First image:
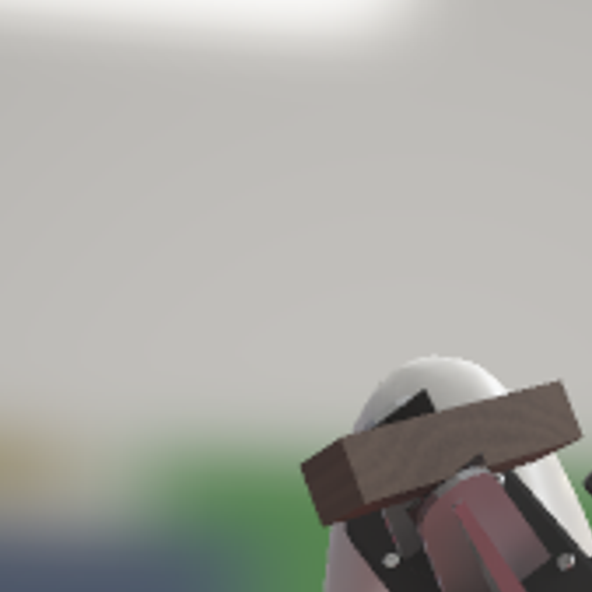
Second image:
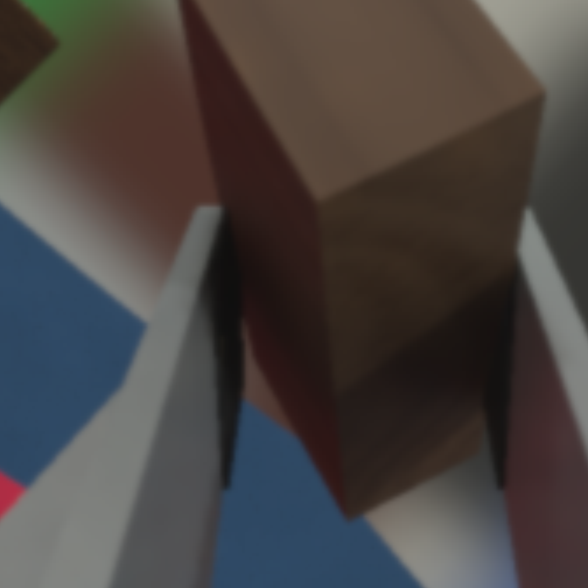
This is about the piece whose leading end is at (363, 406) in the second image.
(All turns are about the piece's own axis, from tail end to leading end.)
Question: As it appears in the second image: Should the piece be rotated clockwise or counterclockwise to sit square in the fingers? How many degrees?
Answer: clockwise, 29°

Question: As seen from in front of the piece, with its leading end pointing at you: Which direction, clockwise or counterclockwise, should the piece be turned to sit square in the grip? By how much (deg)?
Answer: counterclockwise, 29°

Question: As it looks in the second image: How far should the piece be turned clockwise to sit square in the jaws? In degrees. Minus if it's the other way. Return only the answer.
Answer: 29

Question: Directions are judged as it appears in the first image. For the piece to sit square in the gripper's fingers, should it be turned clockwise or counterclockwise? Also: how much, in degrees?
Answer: counterclockwise, 29°
